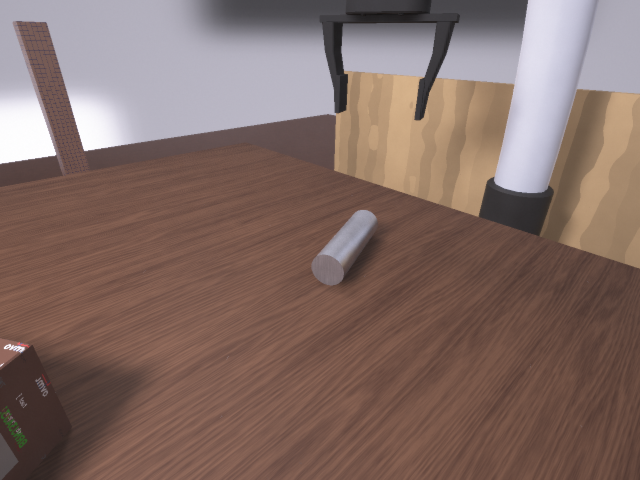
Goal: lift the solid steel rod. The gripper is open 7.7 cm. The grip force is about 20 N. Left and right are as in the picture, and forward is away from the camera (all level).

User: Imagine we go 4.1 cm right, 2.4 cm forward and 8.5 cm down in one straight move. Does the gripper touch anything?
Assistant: No
